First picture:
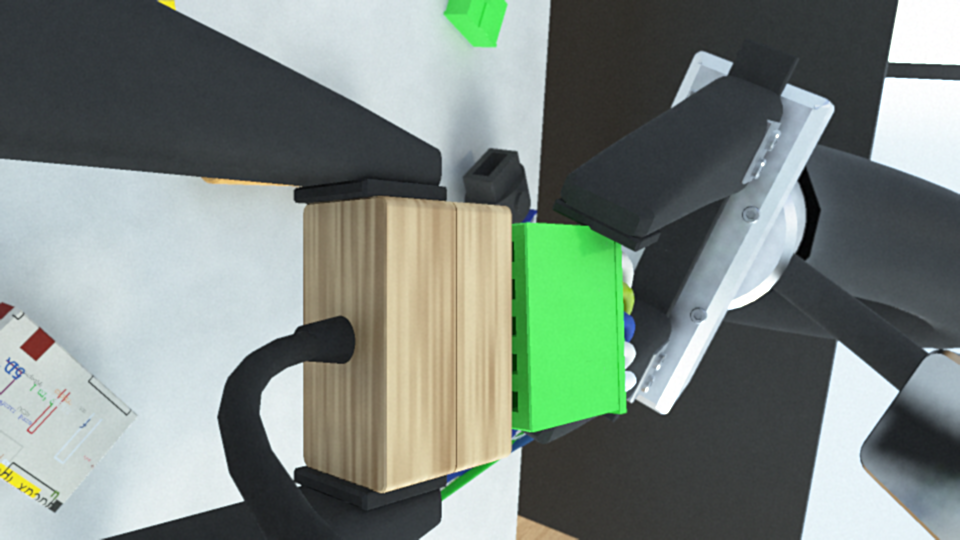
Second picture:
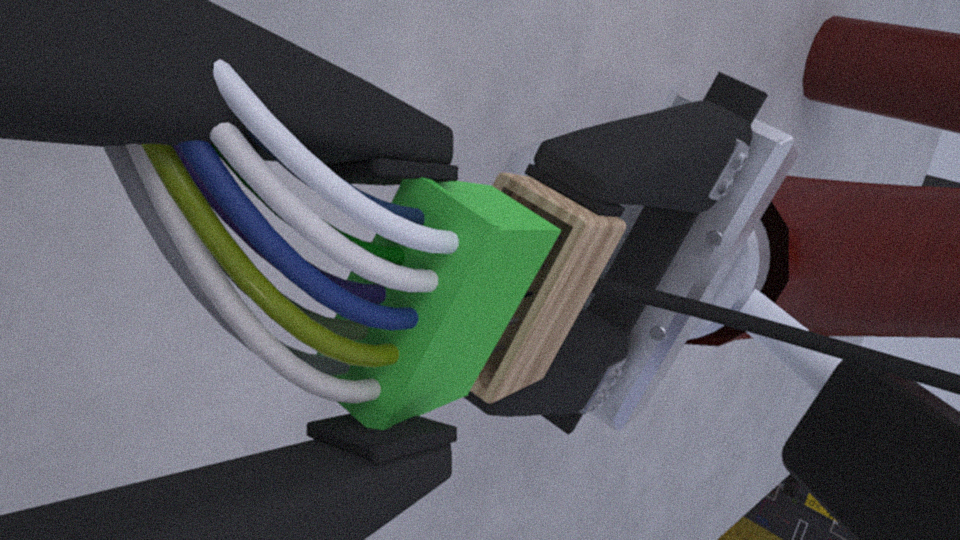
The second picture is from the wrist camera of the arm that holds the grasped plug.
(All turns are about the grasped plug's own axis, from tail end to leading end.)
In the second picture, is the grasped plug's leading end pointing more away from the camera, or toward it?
Away
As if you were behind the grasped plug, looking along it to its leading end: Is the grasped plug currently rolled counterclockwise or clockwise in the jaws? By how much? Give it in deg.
31° clockwise
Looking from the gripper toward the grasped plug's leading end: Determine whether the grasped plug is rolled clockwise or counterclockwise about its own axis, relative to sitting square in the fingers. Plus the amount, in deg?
31° clockwise
